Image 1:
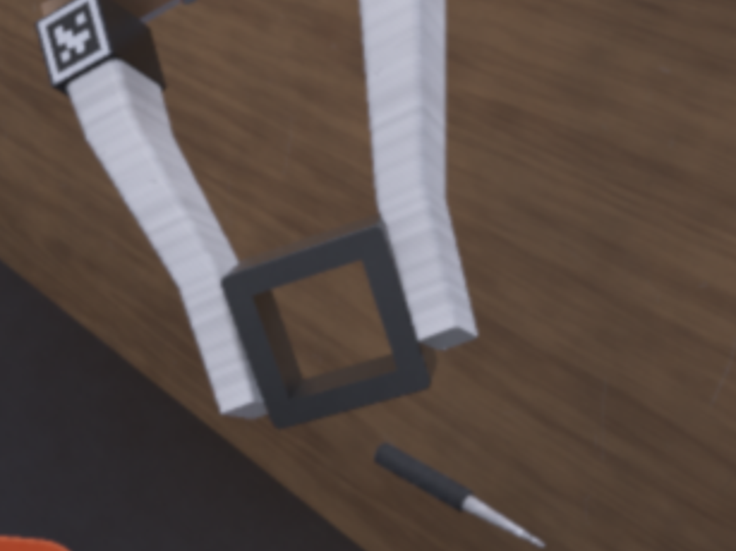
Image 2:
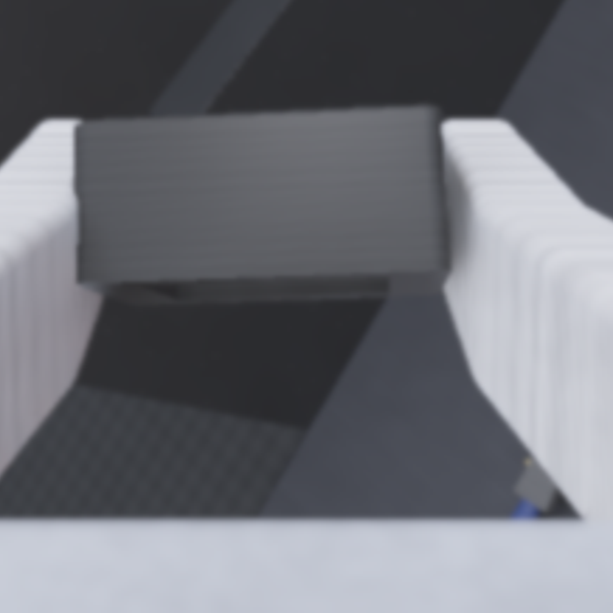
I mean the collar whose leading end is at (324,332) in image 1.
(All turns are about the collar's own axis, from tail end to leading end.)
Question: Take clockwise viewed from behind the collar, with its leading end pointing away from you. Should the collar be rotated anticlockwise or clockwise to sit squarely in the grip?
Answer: Clockwise
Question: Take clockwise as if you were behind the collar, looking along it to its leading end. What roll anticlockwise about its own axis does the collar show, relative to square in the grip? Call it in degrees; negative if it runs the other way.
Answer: 5
